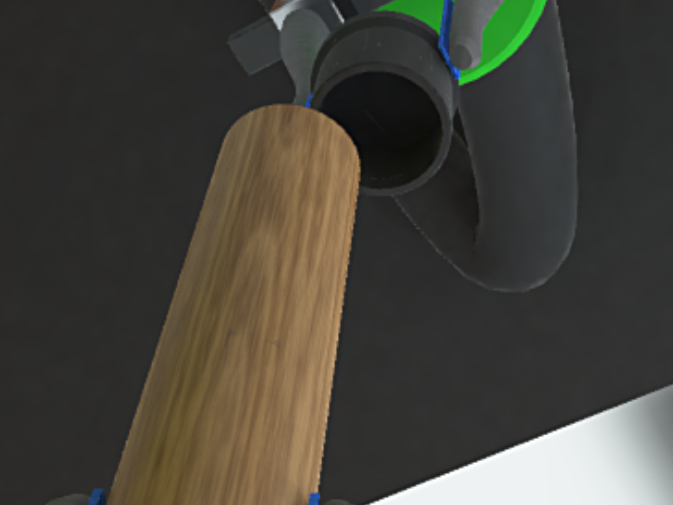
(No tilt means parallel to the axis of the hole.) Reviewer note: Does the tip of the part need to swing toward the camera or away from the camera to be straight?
The tip needs to swing 6° away from the camera.
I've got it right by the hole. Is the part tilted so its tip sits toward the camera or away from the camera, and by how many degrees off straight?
Tip toward the camera, 6°
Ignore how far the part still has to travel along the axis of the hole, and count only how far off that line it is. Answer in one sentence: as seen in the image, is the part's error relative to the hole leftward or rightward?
Its error is leftward.
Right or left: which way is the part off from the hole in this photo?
It's off to the left.
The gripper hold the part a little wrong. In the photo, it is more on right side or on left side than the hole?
Left side
